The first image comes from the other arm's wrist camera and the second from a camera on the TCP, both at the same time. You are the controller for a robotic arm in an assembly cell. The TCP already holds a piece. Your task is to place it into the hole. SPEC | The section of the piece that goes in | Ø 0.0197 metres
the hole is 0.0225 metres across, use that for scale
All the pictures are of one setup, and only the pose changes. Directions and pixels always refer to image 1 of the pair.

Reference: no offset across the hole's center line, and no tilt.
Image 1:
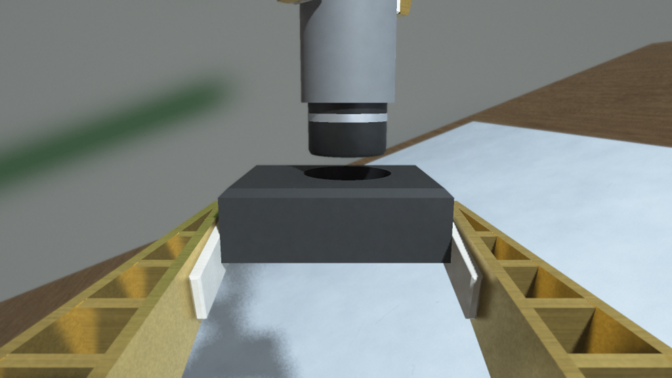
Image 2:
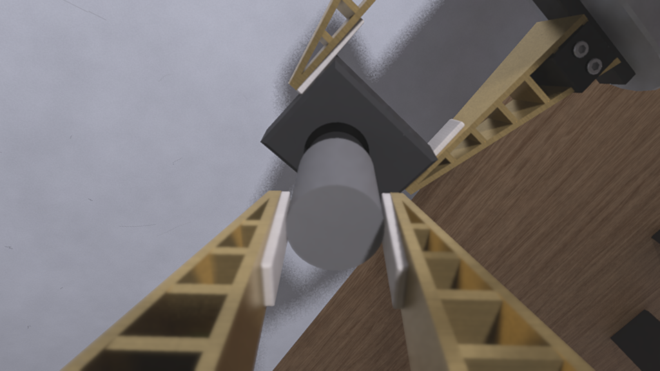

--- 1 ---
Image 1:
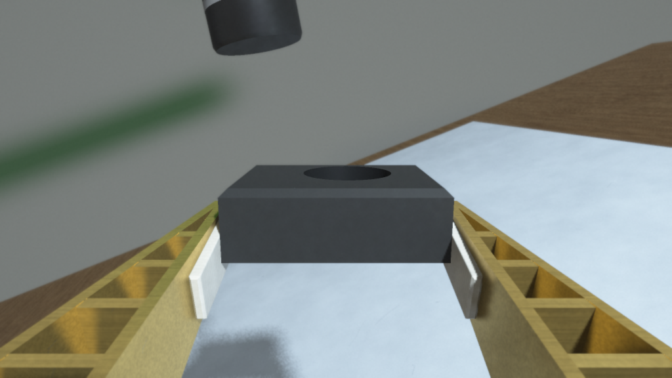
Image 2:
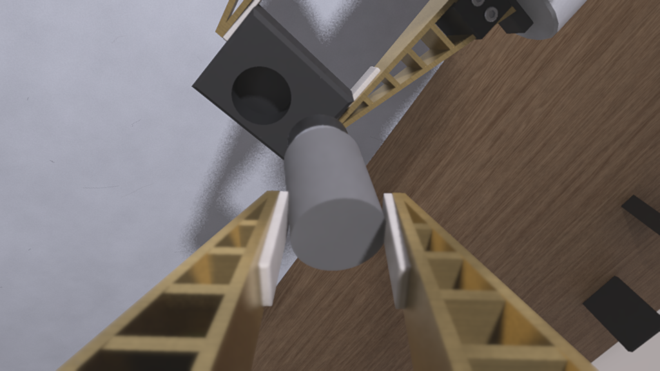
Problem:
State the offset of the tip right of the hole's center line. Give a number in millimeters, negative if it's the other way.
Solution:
-20.4
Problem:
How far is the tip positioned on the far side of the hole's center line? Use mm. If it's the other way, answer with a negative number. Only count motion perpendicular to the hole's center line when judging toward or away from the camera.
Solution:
-8.7
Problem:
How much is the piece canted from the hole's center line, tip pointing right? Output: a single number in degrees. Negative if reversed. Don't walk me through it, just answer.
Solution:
11
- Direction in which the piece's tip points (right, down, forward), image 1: [0.19, 0.97, 0.17]

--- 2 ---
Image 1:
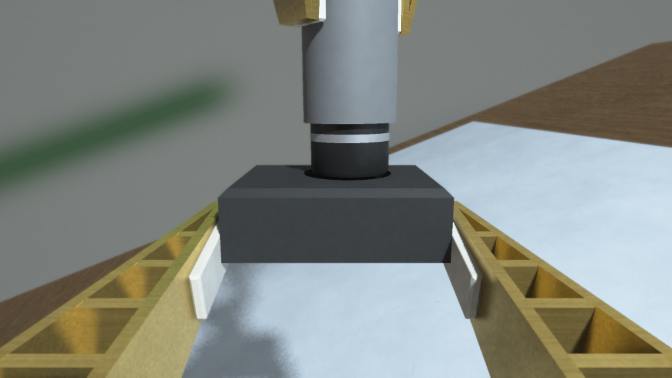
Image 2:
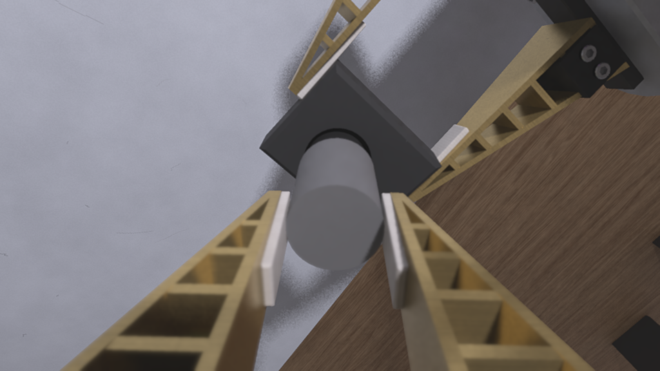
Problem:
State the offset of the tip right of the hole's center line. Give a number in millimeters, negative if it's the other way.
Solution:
0.7
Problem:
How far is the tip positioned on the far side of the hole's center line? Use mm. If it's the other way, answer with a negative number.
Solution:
-0.1
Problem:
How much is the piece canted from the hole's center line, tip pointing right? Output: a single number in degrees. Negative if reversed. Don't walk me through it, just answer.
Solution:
0
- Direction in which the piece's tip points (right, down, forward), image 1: [0.01, 0.98, 0.19]

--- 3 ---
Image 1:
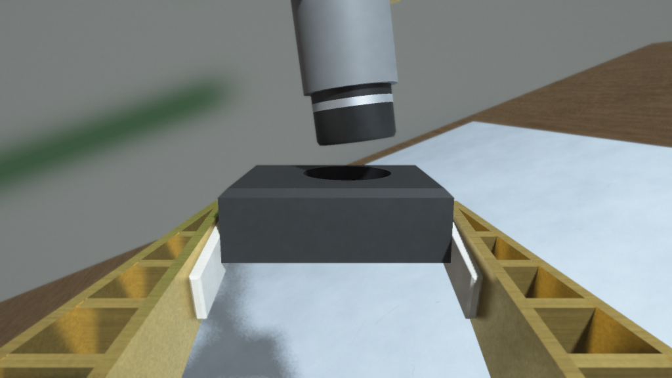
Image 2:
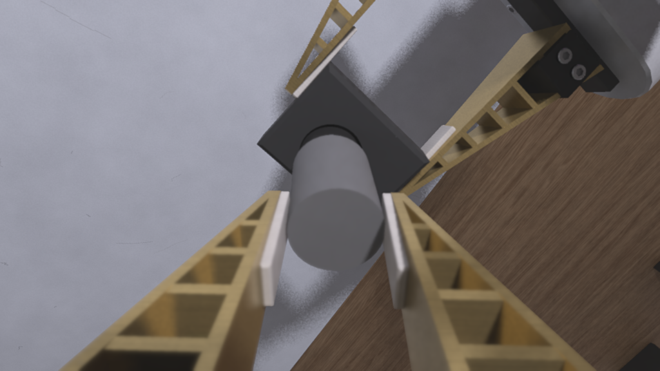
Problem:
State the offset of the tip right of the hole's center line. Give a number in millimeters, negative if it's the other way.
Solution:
2.4
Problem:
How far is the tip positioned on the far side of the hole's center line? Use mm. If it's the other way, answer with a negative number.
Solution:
-1.9
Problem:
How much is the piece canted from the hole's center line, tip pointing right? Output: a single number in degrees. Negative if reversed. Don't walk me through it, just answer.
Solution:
7
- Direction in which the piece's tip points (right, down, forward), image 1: [0.13, 0.98, 0.14]

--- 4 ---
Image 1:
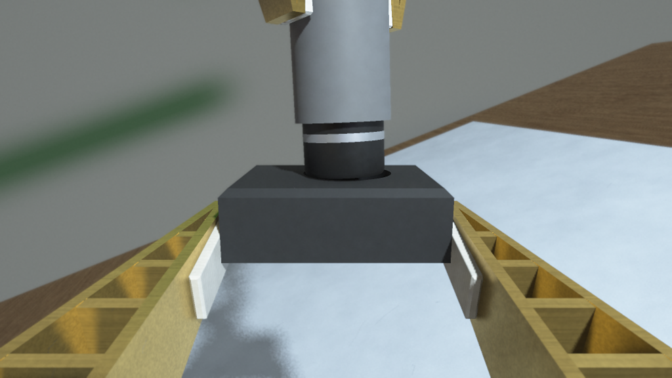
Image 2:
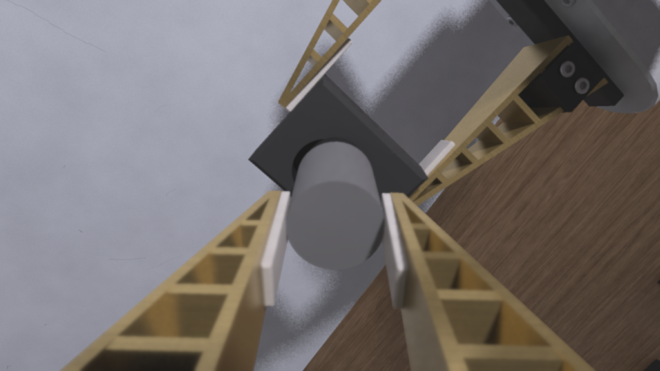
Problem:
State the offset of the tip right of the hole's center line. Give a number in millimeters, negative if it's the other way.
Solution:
-0.6
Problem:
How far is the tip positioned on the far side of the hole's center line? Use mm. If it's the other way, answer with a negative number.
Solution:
-4.2
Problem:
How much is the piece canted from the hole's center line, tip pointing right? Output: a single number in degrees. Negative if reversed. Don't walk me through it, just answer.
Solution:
2
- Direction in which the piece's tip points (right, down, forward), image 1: [0.04, 0.98, 0.17]
